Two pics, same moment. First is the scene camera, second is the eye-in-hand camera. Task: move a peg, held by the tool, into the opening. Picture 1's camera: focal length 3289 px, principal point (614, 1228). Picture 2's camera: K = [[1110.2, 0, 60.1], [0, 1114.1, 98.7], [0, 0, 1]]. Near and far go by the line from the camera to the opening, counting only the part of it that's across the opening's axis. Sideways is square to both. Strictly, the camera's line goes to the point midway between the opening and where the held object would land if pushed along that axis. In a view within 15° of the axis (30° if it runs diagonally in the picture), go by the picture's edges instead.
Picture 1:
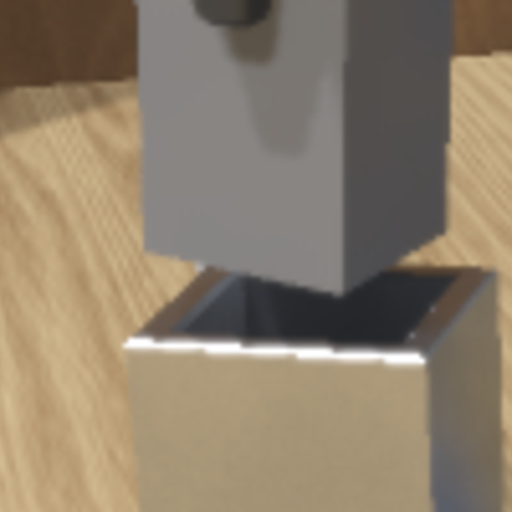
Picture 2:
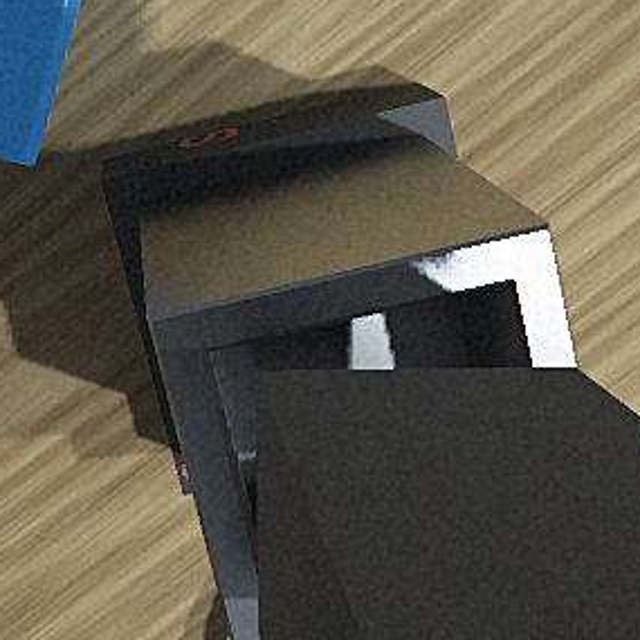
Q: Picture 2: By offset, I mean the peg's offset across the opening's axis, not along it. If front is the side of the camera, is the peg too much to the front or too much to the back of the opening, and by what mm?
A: Too much to the back, 2 mm.
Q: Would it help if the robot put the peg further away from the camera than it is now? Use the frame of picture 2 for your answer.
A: No
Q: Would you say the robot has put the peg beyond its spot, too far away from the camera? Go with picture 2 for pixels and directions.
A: Yes
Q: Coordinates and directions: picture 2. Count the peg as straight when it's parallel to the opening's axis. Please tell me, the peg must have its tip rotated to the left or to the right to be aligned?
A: To the right.
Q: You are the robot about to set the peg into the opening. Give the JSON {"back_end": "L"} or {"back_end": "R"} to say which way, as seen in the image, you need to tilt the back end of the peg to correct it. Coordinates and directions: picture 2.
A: {"back_end": "L"}
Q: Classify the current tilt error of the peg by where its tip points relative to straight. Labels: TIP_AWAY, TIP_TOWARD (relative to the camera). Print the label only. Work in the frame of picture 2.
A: TIP_AWAY
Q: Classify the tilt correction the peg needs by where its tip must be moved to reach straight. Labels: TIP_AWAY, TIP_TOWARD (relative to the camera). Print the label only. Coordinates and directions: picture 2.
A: TIP_TOWARD
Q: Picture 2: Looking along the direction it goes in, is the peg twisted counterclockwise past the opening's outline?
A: No.
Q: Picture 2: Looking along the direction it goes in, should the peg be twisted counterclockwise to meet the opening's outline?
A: Yes.
